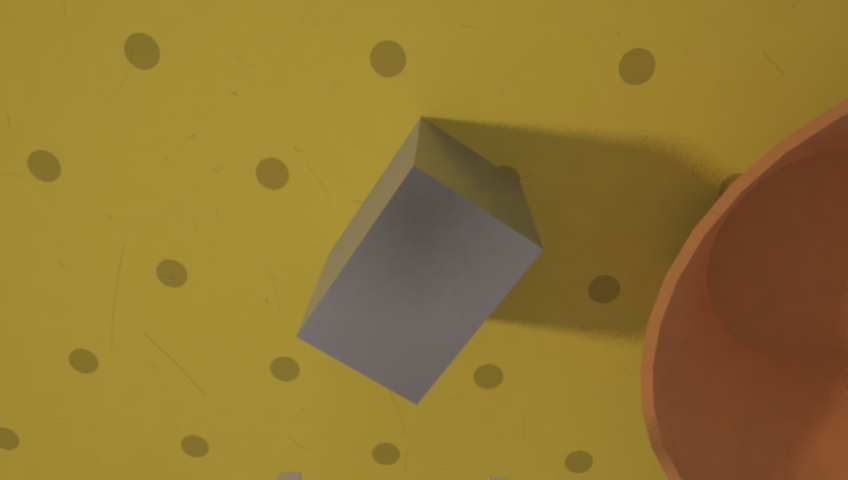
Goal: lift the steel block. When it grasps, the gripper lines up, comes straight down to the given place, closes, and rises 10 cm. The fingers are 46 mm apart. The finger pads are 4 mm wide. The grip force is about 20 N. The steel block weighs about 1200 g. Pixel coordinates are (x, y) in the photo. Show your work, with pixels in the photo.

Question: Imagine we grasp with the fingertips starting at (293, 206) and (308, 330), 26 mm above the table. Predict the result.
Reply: Way in: clear.
Between the pads: nothing. They close 2 mm to the side of it.
Answer: The fingers miss it, and close on air.
